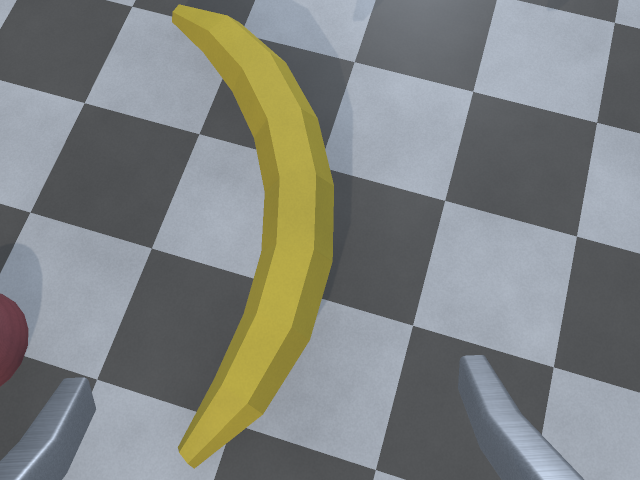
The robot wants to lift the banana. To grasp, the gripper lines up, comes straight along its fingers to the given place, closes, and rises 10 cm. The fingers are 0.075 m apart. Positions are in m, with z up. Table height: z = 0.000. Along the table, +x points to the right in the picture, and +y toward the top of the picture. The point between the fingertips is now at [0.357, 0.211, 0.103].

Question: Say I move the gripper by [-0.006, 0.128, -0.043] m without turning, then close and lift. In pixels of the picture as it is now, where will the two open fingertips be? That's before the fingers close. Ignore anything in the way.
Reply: [169, 20] and [388, 8]

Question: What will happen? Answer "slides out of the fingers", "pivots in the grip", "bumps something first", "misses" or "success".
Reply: misses
